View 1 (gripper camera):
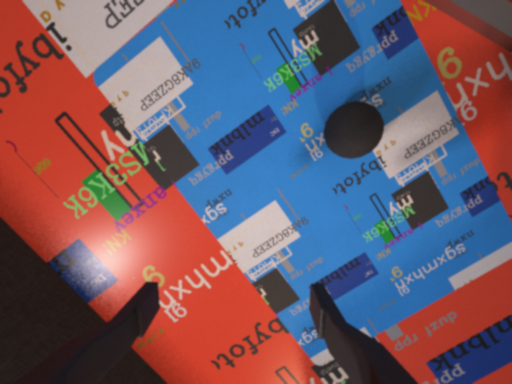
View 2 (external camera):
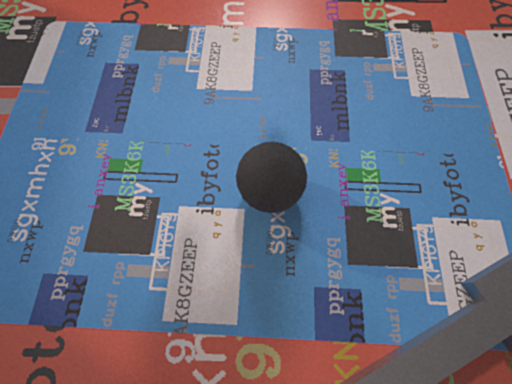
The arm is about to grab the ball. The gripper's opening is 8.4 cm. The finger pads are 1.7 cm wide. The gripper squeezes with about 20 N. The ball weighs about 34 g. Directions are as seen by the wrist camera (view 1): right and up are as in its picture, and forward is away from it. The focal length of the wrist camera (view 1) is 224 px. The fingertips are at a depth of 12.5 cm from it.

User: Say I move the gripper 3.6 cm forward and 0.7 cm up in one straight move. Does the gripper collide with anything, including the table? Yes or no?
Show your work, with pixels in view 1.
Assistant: Path of the gripper's tip: (234, 295) to (239, 262)
Height above the table: 11.1 cm to 7.4 cm
Nothing is in the way.
Answer: No

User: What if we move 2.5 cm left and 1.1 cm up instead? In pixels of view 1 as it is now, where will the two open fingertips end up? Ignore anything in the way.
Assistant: (114, 275) and (264, 277)

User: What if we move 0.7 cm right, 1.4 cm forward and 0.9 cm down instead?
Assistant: (180, 299) and (316, 300)
